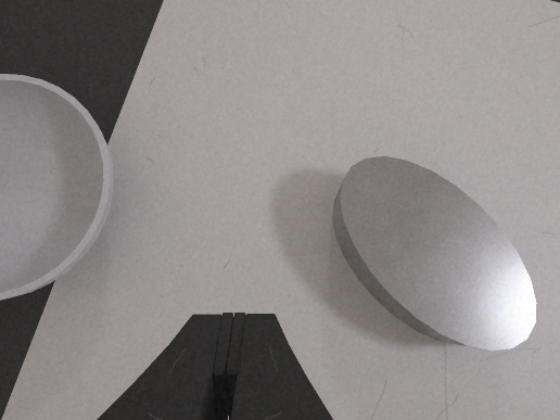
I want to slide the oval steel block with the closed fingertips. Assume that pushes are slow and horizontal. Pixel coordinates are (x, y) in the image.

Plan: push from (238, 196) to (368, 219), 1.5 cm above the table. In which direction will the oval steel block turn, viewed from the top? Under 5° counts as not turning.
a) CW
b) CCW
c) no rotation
a
